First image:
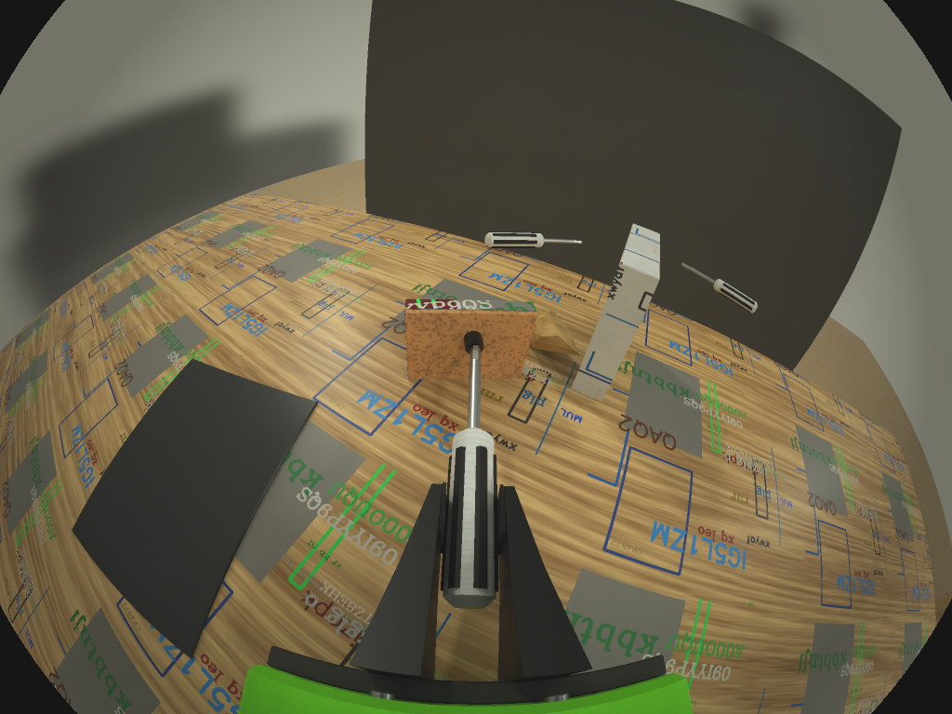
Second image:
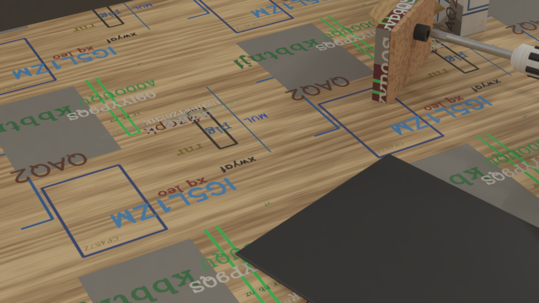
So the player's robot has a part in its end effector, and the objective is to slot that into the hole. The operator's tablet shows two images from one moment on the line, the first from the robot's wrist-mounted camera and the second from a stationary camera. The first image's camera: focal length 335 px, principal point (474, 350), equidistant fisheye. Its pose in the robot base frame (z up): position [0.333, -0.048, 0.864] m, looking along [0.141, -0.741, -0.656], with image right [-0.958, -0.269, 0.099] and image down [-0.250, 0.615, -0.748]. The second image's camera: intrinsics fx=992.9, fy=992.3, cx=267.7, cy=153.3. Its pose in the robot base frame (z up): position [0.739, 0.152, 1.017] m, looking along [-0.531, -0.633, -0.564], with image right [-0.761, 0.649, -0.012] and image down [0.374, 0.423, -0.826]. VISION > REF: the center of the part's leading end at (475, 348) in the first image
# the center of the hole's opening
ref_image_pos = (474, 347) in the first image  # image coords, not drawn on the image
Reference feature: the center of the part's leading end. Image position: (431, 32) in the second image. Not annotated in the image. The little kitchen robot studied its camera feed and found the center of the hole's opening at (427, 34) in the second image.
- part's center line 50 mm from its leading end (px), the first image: (473, 437)
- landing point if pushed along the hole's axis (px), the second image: (428, 32)
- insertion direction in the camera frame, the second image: [-0.89, -0.25, 0.39]
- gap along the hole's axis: 1.9 mm
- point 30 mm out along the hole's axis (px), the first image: (482, 395)

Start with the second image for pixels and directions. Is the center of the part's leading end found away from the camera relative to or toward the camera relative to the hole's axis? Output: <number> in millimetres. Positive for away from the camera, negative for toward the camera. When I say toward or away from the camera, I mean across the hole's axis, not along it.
-0.3
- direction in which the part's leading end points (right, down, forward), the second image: [-0.82, -0.31, 0.48]

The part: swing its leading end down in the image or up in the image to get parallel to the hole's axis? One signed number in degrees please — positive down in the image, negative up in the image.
+3

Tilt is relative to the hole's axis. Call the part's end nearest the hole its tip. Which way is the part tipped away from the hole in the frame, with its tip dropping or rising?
rising
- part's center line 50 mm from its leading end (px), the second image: (516, 56)

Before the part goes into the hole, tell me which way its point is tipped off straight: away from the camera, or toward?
Away

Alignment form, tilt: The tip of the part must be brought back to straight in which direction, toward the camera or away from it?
The tip must be brought back 7° toward the camera.
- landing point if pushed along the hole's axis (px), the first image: (475, 345)
